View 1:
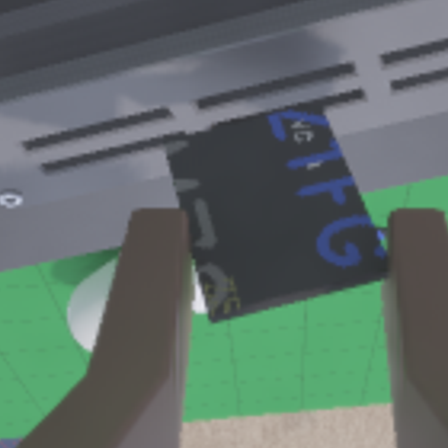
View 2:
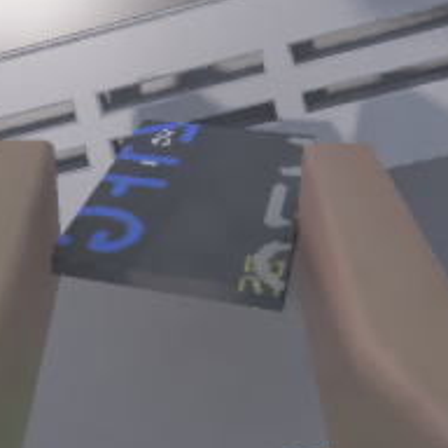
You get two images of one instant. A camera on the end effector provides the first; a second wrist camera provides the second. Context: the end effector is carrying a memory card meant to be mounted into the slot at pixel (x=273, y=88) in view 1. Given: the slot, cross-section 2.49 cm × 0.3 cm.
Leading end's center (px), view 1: (242, 125)
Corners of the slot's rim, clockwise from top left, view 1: (192, 102), (351, 63), (355, 74), (198, 112)
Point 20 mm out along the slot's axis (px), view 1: (285, 205)
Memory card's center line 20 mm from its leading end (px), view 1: (277, 225)
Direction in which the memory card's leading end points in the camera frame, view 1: [-0.27, -0.67, 0.69]
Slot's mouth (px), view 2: (193, 131)
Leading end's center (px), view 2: (226, 133)
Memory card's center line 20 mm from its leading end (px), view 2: (190, 214)
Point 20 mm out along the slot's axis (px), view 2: (181, 175)
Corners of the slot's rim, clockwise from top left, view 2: (110, 141), (273, 101), (278, 121), (116, 160)
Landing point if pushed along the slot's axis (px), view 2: (227, 123)
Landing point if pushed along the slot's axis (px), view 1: (240, 96)

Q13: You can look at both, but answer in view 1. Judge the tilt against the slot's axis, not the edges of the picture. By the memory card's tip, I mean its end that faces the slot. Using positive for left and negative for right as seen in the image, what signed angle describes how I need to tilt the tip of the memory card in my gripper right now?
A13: -11°

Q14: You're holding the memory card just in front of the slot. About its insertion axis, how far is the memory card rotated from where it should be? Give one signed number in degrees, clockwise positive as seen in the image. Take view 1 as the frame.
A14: +16°

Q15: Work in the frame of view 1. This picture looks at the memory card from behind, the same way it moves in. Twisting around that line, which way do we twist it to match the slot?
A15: Counterclockwise.

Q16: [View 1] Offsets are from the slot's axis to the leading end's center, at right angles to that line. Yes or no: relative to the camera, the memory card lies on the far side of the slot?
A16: Yes

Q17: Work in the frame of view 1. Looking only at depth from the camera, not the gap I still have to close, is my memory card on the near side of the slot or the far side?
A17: It's on the far side.

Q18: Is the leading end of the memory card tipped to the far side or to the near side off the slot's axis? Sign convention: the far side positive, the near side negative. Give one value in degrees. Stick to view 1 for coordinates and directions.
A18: 12

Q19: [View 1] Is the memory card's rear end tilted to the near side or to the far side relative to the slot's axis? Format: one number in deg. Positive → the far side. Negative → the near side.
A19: -12

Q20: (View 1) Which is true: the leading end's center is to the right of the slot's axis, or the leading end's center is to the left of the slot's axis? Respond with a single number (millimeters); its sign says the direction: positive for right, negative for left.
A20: -5.0

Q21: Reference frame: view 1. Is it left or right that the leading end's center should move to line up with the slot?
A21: Right
